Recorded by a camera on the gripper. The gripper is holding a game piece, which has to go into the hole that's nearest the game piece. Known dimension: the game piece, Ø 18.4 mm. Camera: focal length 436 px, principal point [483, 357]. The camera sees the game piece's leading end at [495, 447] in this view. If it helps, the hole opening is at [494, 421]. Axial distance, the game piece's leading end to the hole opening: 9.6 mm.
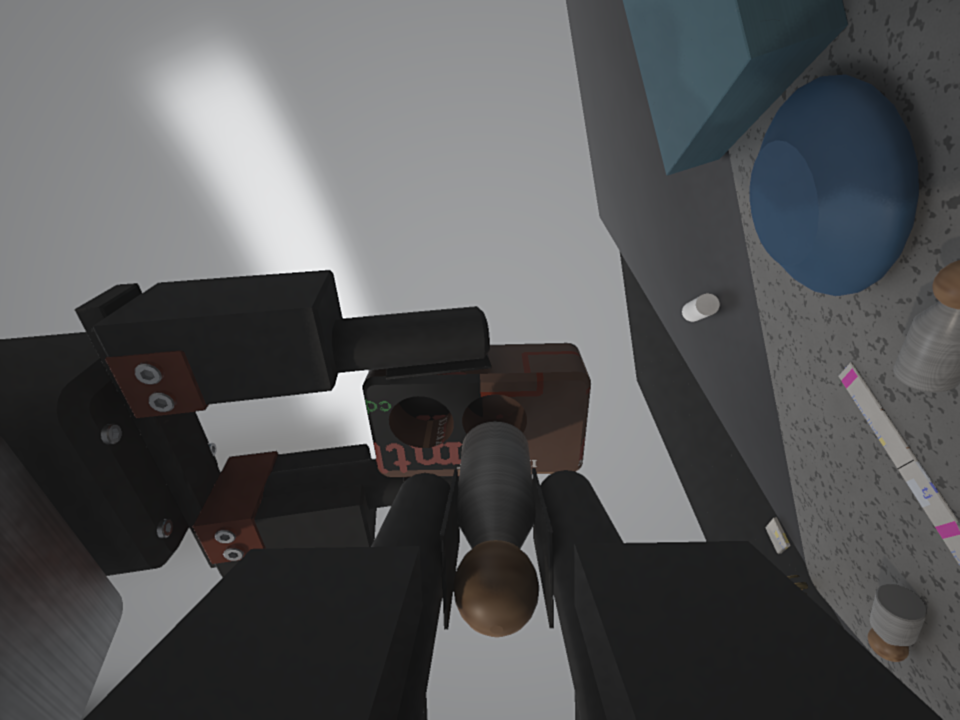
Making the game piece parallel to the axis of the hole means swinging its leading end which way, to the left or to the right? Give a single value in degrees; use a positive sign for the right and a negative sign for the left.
-1

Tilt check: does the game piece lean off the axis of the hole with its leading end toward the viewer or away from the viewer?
Away

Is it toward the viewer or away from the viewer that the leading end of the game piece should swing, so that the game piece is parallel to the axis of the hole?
Toward

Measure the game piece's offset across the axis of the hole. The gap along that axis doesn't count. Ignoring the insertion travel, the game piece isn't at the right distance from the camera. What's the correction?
Bring it closer to the camera.

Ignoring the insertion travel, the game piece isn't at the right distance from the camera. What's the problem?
It's too far from the camera.

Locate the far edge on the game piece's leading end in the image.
[496, 471]

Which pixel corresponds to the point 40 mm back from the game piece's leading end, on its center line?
[496, 579]

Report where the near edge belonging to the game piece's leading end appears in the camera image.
[494, 422]

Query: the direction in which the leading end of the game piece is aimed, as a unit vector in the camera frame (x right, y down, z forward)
[0.02, -0.46, 0.89]

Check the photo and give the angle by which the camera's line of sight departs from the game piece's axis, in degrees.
39°

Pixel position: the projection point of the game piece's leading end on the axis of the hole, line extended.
[495, 443]

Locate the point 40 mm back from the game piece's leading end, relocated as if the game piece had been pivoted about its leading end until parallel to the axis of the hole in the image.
[499, 583]

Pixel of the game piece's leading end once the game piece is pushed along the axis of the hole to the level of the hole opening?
[494, 426]
